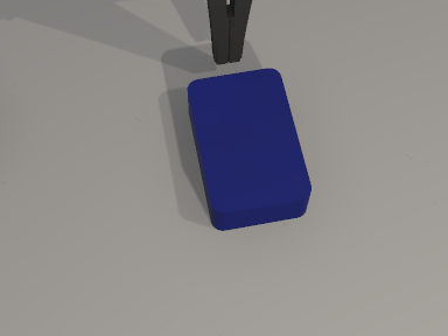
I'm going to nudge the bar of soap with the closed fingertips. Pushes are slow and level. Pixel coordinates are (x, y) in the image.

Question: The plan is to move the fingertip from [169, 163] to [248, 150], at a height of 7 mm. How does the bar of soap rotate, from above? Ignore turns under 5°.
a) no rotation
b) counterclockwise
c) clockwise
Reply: a
